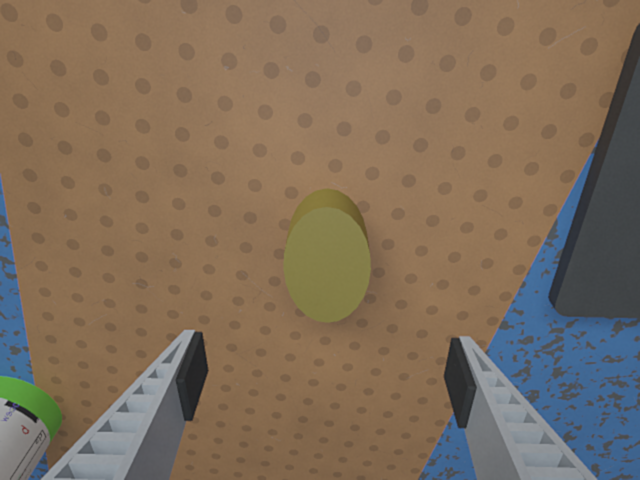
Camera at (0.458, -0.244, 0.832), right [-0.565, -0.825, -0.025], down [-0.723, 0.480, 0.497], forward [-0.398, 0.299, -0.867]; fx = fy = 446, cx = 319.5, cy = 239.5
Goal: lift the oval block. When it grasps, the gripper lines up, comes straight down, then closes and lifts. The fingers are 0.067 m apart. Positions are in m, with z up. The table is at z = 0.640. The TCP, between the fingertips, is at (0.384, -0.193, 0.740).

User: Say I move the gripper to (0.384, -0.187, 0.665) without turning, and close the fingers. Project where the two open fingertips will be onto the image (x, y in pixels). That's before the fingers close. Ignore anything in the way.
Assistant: (239, 232) and (395, 235)

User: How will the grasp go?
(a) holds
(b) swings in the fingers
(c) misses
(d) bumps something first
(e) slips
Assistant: c
